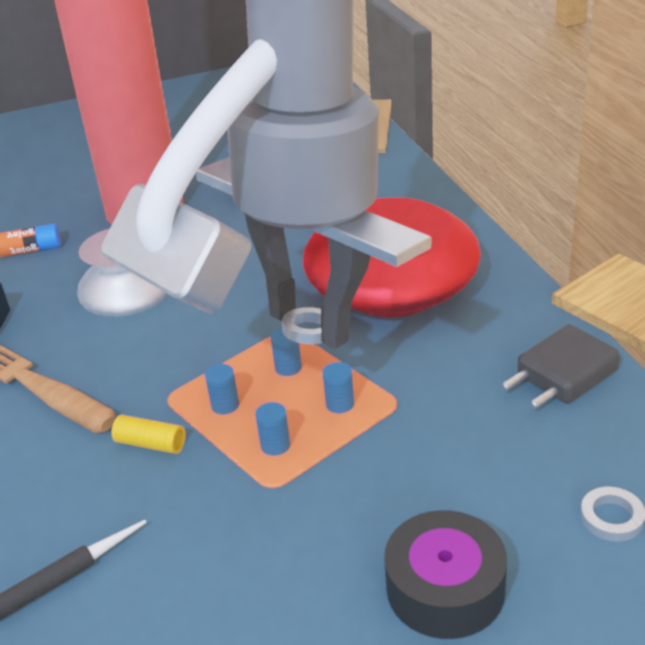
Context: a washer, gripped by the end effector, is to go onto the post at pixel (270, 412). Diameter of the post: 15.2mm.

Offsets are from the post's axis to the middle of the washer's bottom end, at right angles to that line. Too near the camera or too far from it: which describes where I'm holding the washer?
Too far from it.

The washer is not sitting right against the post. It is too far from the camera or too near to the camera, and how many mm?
Too far from the camera, by 25.6 mm.

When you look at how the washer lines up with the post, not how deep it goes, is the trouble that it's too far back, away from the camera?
Yes

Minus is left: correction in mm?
-24.0 mm

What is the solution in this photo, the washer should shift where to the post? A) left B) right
A

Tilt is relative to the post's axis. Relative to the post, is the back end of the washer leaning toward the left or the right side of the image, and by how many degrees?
Toward the right side, 8 degrees

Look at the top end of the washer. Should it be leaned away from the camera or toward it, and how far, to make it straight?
Toward the camera, 7 degrees

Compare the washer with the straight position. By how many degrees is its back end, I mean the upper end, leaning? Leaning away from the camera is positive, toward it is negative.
+7°
